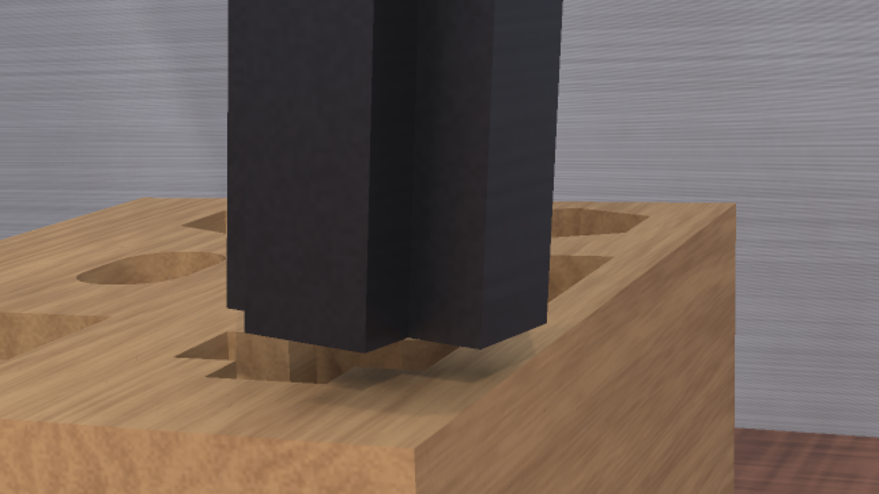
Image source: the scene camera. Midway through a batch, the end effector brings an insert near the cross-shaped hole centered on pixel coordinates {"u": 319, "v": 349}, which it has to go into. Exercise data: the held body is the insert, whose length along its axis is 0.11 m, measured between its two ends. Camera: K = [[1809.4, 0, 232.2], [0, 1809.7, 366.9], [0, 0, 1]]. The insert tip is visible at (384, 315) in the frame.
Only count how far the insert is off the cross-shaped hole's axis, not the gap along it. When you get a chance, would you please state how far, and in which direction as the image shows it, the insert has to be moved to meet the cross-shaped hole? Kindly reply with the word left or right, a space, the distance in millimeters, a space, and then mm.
left 7.3 mm
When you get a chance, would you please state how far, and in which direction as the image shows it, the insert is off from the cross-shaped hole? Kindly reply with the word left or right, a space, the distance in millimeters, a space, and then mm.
right 7.3 mm
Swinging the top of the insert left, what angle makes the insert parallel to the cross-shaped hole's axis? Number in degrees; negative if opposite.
4
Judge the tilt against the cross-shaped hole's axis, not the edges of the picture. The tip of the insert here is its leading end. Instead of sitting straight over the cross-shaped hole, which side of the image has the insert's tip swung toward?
Left
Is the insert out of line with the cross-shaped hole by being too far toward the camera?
Yes
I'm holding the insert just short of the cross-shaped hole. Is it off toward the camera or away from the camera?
It's off toward the camera.
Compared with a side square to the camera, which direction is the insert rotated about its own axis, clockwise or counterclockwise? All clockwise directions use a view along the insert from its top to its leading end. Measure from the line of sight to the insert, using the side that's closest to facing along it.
Clockwise
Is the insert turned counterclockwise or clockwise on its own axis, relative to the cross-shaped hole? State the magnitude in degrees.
Clockwise, 10 deg
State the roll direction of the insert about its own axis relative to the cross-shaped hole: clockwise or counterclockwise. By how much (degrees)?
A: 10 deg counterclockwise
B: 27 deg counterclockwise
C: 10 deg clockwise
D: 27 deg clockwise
C
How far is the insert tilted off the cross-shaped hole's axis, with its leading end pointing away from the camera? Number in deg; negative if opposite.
1
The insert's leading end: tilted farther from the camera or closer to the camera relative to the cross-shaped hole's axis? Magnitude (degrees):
Farther, 1 deg
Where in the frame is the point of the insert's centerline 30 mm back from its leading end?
(391, 30)
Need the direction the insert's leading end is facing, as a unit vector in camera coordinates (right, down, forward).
[-0.01, 0.97, 0.25]
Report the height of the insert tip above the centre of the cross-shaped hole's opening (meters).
0.0073 m
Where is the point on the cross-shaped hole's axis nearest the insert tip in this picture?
(316, 288)
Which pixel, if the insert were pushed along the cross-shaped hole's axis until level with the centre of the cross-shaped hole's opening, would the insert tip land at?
(386, 381)
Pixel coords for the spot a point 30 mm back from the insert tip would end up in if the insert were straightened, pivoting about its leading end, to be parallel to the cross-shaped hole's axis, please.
(373, 30)
